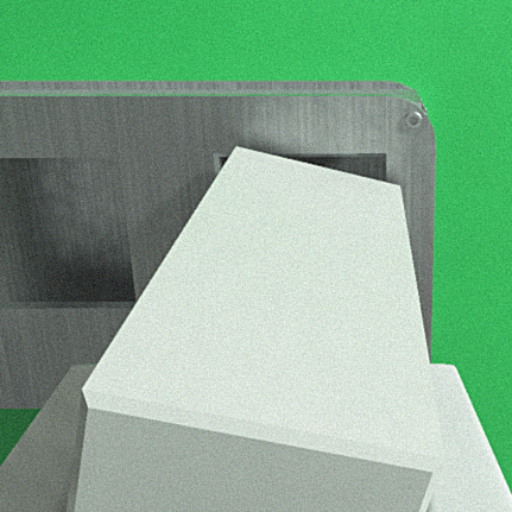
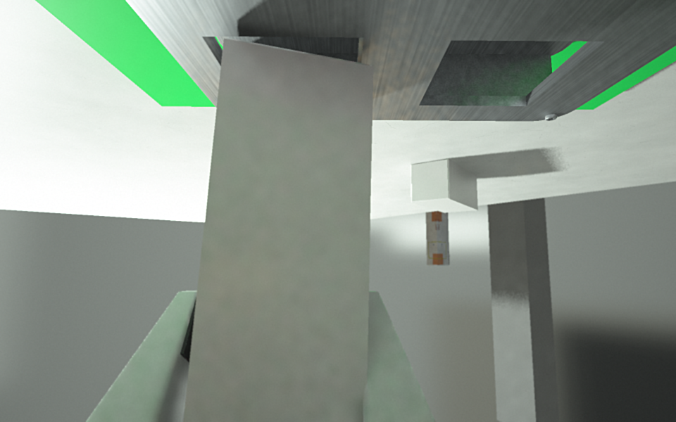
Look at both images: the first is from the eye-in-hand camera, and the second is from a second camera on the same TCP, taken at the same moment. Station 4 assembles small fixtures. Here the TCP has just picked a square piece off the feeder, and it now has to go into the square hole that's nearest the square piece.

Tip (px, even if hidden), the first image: (301,239)
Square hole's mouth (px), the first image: (303,235)
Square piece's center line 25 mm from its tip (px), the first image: (292,287)
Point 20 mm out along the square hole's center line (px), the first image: (293,266)
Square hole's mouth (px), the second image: (293,77)
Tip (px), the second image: (293,86)
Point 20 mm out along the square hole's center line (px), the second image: (292,139)
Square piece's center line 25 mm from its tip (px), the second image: (288,164)
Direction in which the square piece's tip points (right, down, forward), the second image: [0.03, -0.98, 0.18]
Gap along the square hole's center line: 3.0 mm
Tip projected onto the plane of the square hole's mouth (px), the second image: (293,77)
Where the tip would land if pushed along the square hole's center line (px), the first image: (303,235)

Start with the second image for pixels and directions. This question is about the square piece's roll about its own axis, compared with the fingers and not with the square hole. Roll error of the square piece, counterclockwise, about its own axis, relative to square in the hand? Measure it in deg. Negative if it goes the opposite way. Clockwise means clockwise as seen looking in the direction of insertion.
-15

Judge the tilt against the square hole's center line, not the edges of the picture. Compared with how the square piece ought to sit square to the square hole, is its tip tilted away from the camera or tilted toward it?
Away from the camera

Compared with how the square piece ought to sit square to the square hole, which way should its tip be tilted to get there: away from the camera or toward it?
Toward it

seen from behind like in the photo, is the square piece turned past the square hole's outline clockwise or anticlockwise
clockwise

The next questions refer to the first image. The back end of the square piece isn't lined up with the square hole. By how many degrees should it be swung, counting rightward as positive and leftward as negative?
-2°
